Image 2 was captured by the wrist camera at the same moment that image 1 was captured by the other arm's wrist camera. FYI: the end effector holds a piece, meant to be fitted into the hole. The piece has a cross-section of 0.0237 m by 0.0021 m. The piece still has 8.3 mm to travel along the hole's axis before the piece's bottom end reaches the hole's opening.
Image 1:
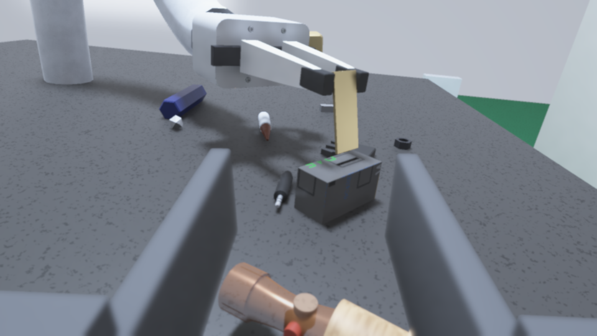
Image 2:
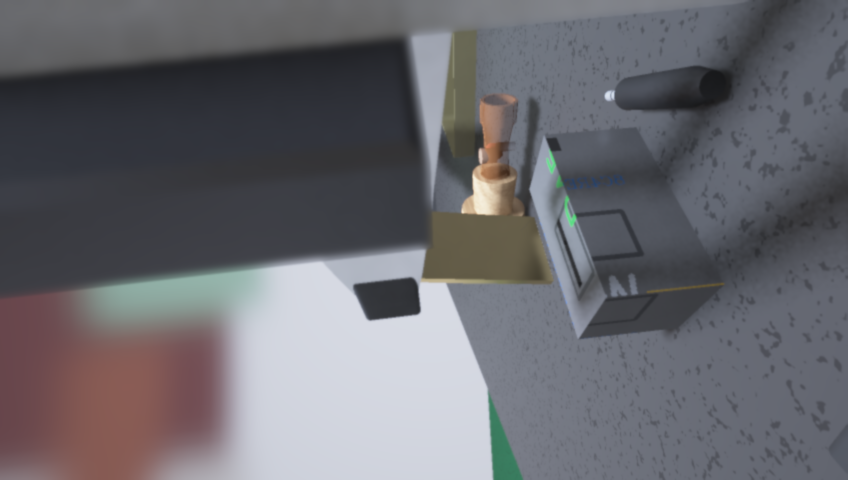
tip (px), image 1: [347, 150]
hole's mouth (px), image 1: [347, 161]
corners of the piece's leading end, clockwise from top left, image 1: [335, 153], [356, 147], [358, 147], [337, 154]
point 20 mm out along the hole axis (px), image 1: [351, 135]
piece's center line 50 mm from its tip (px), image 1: [344, 80]
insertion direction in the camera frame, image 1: [-0.09, 0.91, 0.41]
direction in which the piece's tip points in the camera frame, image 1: [0.07, 0.97, 0.25]
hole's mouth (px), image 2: [568, 251]
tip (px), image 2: [542, 249]
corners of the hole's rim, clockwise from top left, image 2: [558, 217], [582, 283], [579, 289], [556, 223]
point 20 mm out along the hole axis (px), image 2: [505, 258]
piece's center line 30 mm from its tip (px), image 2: [449, 246]
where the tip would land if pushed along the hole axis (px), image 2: [568, 246]
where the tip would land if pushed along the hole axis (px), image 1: [345, 161]
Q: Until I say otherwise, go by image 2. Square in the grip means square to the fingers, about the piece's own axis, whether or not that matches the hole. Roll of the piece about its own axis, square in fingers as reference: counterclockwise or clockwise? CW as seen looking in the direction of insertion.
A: counterclockwise
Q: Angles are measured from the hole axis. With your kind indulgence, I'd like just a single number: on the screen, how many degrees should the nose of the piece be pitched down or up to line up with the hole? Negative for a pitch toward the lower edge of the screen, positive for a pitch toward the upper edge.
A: +7°
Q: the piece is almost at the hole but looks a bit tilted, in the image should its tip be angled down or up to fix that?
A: its tip should be angled up.
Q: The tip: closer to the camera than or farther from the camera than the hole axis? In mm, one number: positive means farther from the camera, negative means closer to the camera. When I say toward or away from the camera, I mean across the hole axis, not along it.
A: -0.4
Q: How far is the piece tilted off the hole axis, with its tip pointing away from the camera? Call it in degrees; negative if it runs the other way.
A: 11
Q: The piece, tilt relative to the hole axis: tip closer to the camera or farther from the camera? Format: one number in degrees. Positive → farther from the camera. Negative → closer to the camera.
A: 11
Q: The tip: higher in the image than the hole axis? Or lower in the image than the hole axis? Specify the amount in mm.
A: higher, 1.6 mm
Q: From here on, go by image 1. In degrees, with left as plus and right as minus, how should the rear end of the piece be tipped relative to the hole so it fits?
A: -11°
